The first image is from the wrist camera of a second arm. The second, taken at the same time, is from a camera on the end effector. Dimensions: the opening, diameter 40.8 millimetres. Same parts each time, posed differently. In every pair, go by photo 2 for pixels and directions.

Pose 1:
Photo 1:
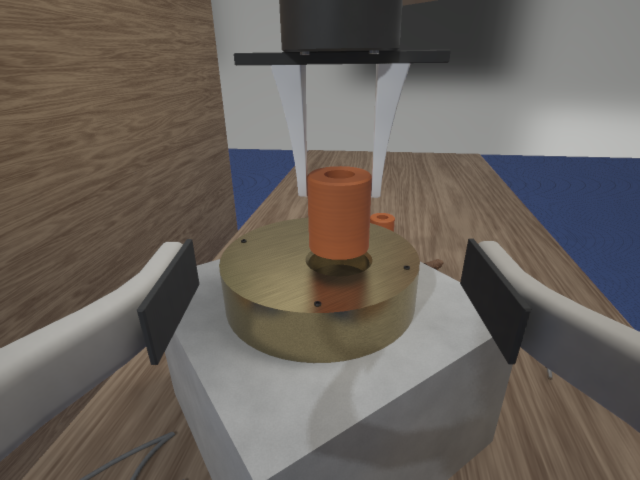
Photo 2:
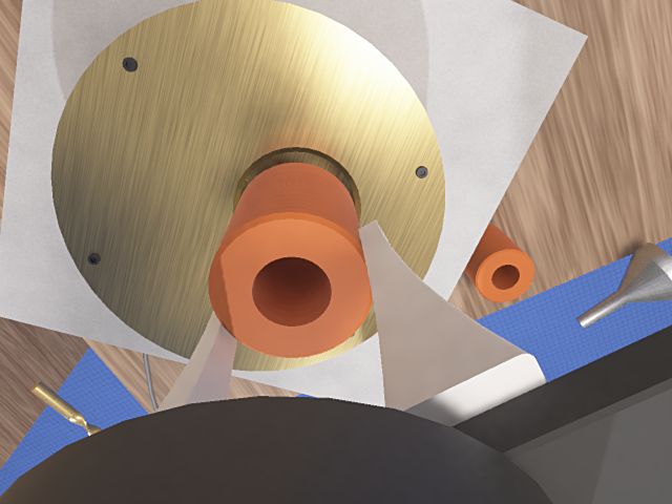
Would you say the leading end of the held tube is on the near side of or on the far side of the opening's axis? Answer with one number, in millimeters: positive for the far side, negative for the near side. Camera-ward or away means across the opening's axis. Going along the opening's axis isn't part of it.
0.0
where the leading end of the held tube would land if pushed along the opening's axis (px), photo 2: [297, 211]
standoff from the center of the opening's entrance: 10.1 mm

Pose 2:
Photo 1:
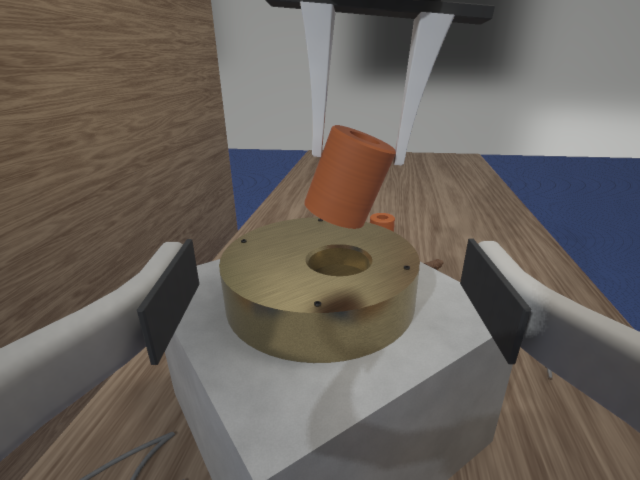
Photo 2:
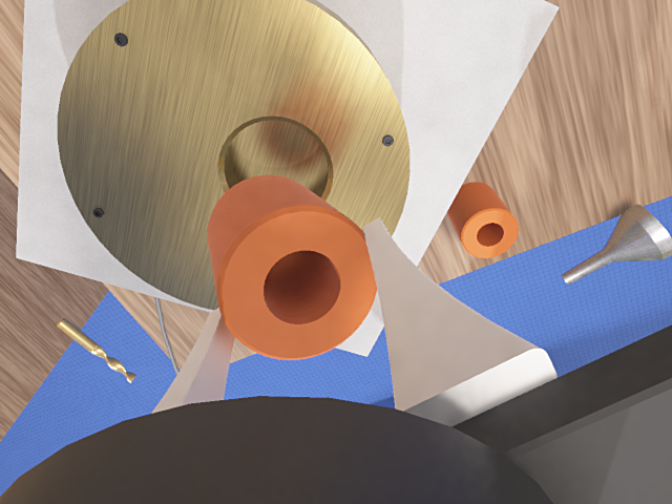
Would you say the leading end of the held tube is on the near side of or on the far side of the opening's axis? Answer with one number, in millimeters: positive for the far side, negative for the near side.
6.5
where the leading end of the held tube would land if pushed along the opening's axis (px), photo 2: [279, 191]
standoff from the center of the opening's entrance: 36.1 mm

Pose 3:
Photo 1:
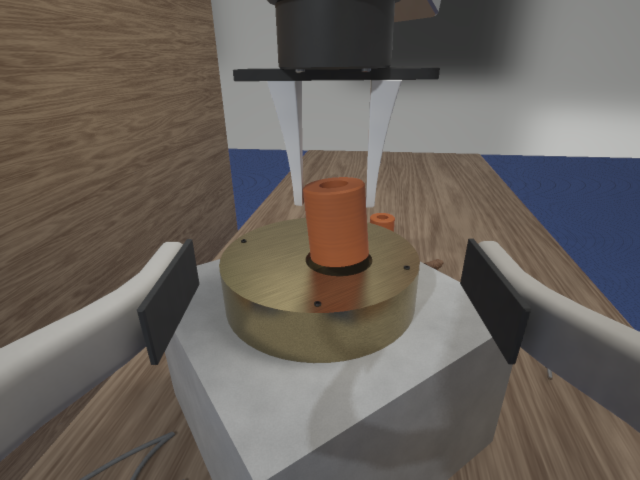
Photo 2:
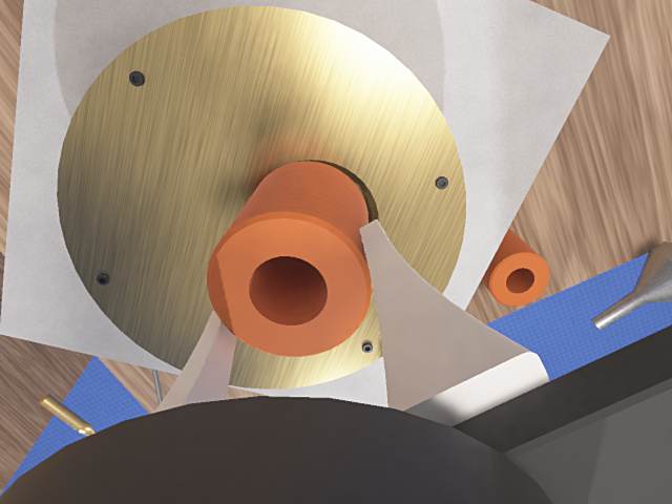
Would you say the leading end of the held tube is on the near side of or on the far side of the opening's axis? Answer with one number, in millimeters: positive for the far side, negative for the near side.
-2.9
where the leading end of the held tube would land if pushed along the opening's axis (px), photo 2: [308, 217]
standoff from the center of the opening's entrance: 2.2 mm

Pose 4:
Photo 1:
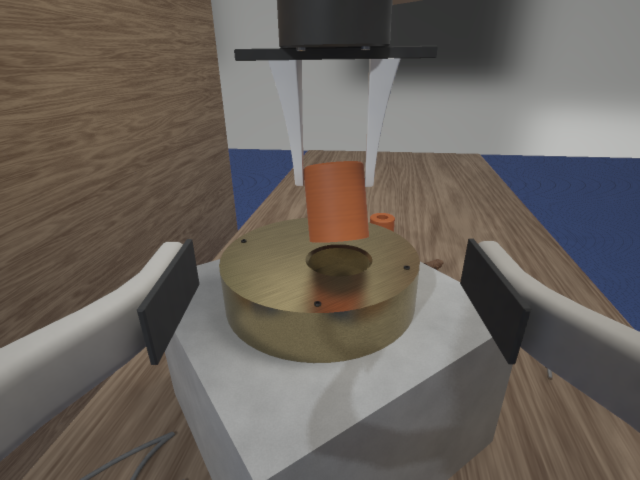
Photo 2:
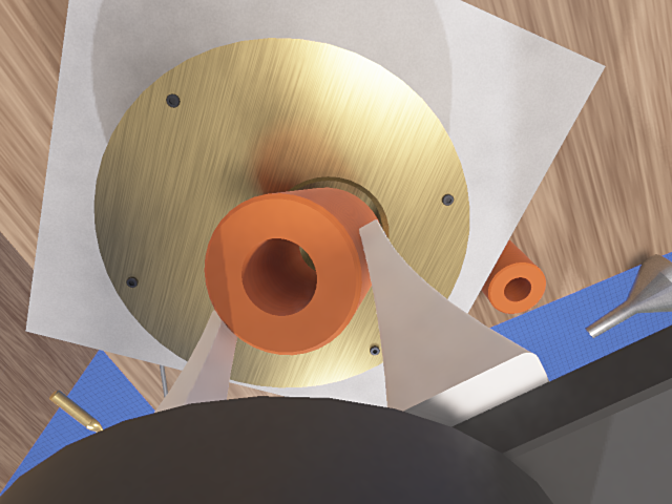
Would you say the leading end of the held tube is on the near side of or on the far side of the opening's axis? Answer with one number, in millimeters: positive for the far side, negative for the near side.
-2.2
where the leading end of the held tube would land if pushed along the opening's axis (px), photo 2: [324, 231]
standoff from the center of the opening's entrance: 13.9 mm

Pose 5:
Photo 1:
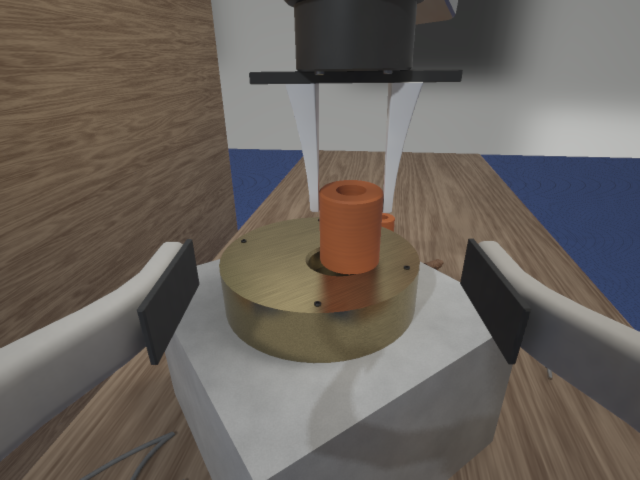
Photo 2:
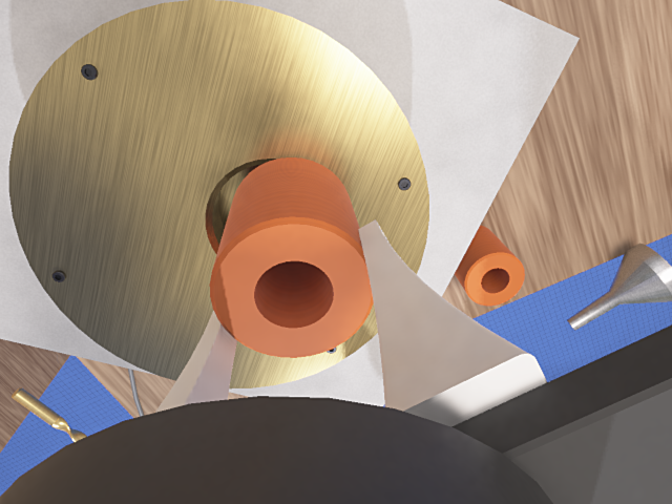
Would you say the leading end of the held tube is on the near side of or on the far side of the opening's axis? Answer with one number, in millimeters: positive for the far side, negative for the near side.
-4.3
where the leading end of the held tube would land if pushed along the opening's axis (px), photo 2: [292, 215]
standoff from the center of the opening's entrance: 1.0 mm
